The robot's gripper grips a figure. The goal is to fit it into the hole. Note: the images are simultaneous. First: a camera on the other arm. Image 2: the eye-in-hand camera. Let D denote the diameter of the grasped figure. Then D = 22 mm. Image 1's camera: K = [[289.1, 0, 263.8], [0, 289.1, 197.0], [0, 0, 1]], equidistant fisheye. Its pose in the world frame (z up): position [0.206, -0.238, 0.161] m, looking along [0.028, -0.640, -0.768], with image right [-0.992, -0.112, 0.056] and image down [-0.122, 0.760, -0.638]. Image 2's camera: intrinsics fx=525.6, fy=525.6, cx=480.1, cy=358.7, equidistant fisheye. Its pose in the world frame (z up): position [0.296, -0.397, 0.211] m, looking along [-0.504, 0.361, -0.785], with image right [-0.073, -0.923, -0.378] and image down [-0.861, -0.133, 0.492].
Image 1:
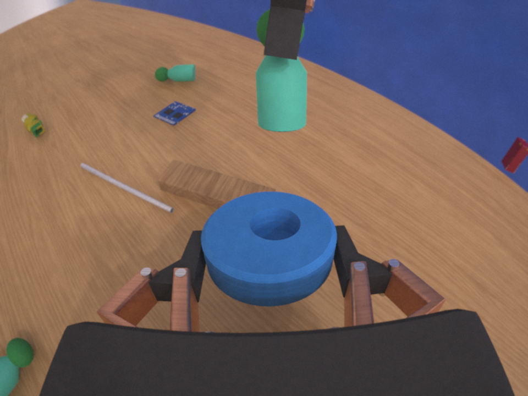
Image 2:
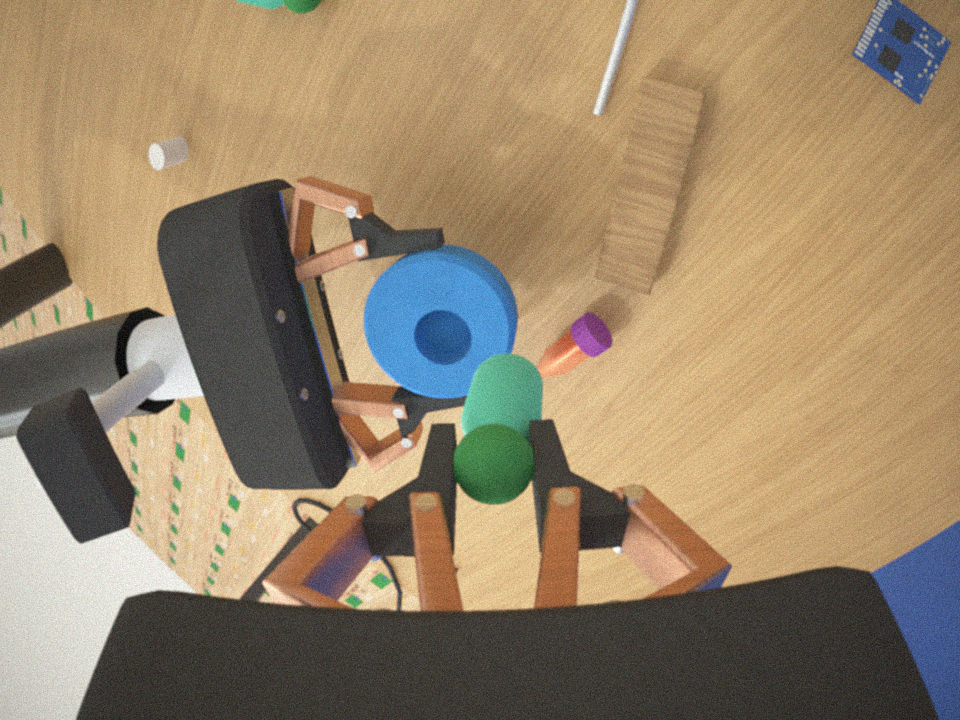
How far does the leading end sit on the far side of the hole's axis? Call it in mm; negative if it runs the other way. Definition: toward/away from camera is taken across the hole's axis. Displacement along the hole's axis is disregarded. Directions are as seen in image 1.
27.3
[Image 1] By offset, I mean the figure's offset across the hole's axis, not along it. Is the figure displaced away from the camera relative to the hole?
Yes
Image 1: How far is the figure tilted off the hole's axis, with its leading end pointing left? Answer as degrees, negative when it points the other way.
0
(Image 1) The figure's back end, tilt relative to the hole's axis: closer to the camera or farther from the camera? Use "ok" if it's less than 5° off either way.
ok
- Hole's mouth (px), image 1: (275, 223)
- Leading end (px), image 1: (282, 123)
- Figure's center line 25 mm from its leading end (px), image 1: (281, 69)
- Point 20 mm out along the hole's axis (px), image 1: (274, 184)
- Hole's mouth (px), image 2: (442, 337)
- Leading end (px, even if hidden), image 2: (507, 385)
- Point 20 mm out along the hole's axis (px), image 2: (431, 359)
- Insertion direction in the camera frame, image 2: [0.13, -0.40, 0.91]
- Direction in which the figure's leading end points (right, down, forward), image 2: [0.13, -0.40, 0.91]
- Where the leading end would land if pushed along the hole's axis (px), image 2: (515, 342)
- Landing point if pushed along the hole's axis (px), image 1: (282, 189)
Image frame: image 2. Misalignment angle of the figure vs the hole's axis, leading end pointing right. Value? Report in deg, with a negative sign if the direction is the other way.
0
